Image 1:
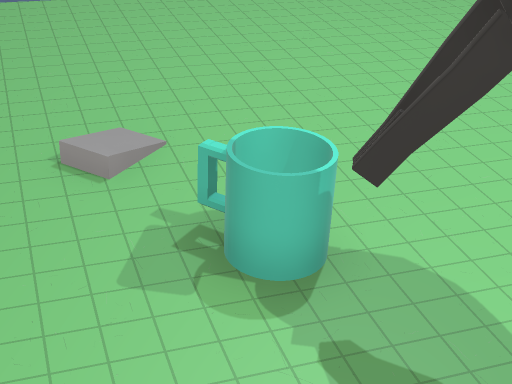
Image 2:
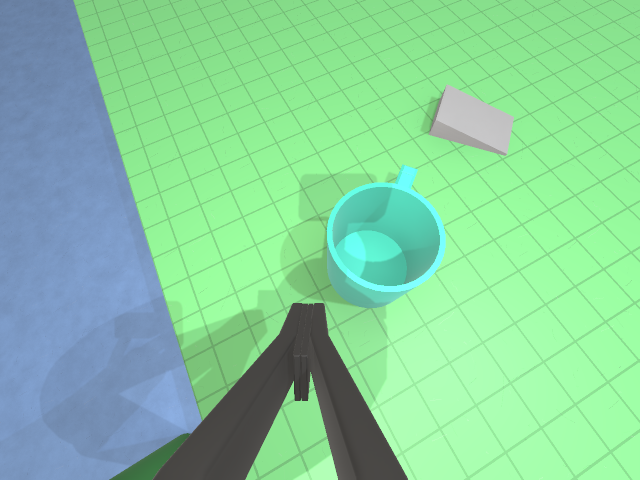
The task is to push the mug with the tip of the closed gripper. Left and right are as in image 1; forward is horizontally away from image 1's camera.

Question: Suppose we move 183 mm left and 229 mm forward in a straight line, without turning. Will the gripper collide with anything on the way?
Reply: No
